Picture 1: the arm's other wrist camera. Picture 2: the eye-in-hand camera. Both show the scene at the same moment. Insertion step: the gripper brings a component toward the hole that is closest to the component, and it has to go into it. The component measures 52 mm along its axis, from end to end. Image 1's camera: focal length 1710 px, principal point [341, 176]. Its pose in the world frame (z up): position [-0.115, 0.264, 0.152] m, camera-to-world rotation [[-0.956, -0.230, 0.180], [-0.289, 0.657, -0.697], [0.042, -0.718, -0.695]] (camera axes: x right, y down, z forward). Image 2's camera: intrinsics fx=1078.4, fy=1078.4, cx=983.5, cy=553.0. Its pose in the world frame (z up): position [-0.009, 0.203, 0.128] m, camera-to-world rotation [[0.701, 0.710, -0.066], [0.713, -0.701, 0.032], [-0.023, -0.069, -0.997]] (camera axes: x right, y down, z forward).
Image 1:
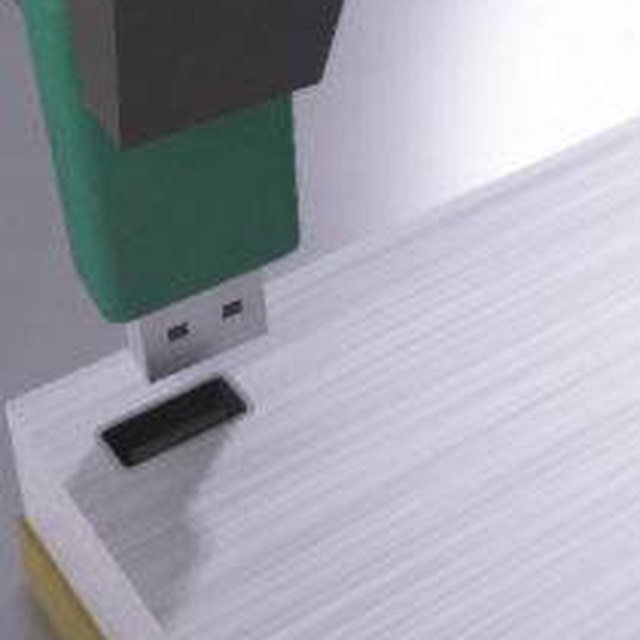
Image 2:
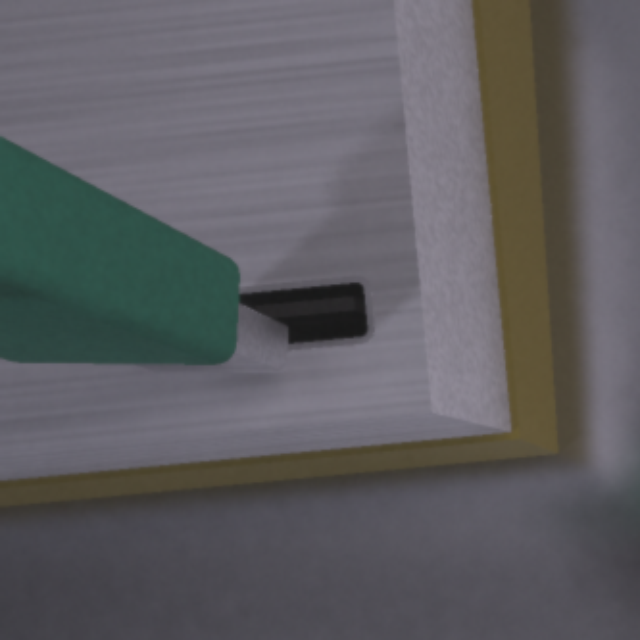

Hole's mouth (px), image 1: [174, 421]
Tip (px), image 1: [199, 343]
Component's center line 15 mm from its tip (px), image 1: [185, 233]
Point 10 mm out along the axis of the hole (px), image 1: [167, 344]
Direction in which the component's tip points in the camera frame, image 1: [0.02, 0.69, 0.72]
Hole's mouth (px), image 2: [300, 315]
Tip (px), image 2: [222, 349]
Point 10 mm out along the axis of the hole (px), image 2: [226, 290]
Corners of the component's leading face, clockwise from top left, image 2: [156, 324], [290, 325], [288, 373], [153, 372]
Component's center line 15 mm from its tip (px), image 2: [97, 299]
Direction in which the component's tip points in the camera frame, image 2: [-0.05, 0.07, 1.00]
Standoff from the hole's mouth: 4.2 mm
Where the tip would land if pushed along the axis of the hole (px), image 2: [254, 357]
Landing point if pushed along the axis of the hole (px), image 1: [201, 374]
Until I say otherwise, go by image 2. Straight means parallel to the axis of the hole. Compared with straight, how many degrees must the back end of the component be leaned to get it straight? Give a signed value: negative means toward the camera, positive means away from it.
+2°
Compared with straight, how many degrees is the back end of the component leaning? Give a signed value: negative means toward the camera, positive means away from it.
-2°
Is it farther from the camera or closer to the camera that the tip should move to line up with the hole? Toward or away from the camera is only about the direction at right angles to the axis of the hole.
Closer
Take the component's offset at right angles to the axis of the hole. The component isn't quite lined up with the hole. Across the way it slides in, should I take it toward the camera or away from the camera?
toward
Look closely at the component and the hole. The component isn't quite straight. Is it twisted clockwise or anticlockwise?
clockwise
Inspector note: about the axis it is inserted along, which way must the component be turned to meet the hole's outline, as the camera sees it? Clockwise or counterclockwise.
counterclockwise
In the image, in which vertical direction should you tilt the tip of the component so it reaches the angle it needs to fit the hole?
Up
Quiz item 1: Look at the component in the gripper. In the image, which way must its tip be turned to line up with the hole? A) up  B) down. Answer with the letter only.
A
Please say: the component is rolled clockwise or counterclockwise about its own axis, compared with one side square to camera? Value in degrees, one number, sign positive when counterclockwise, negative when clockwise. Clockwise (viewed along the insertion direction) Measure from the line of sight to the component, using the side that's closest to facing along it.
22
